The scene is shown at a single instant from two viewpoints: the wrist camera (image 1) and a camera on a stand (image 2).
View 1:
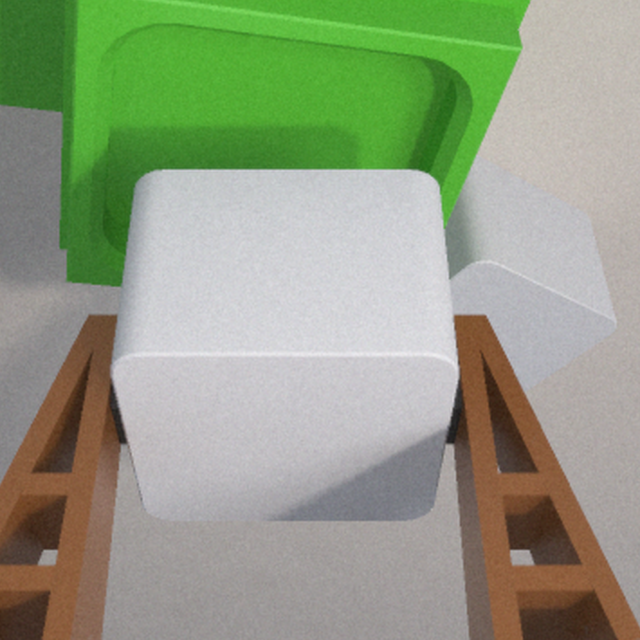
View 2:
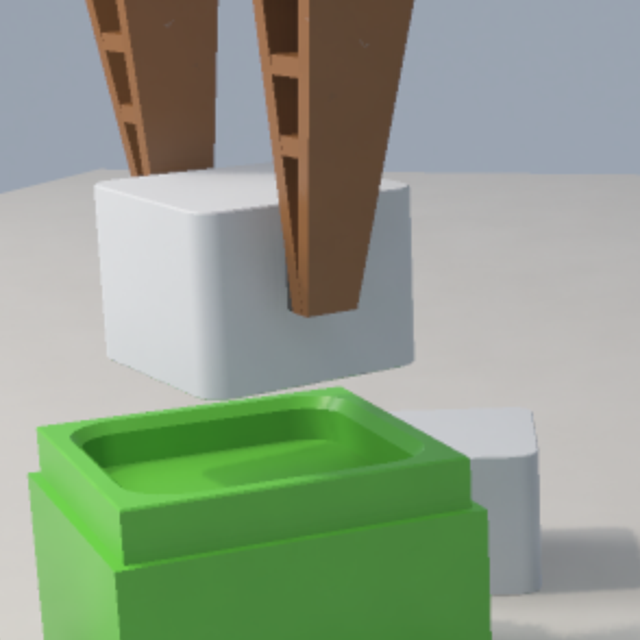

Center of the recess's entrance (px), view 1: [269, 179]
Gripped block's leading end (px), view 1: [288, 269]
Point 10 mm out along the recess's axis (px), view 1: [270, 228]
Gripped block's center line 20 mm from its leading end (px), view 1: [287, 380]
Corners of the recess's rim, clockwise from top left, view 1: [115, 27], [473, 74], [386, 293], [99, 266]
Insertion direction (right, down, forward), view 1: [-0.03, -0.79, 0.61]
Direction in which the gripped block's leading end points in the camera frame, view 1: [0.00, -0.78, 0.62]
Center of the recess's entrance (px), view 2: [243, 440]
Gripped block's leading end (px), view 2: [259, 359]
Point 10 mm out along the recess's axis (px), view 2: [239, 384]
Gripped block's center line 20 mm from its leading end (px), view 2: [253, 246]
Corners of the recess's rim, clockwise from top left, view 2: [71, 428], [326, 394], [428, 453], [143, 496]
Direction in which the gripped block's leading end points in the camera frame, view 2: [0.02, 0.96, 0.30]
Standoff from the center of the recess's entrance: 13.3 mm
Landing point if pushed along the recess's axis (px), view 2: [264, 432]
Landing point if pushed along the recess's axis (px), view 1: [286, 203]
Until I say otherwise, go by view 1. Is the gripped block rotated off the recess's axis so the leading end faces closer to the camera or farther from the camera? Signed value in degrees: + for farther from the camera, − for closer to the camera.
0
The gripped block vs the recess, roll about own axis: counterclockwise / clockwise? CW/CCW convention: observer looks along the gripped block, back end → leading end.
Counterclockwise
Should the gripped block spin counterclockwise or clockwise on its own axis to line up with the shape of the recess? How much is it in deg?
11° clockwise
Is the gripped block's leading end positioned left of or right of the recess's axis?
Right
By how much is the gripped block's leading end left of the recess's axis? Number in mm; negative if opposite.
-2.5
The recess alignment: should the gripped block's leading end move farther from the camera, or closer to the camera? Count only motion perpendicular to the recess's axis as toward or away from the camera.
Closer
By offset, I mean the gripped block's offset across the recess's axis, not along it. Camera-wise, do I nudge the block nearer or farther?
nearer
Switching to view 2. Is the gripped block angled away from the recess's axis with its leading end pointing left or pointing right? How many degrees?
1° left
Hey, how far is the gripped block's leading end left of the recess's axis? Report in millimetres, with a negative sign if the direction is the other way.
-3.7
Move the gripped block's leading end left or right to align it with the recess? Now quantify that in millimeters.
3.7 mm left
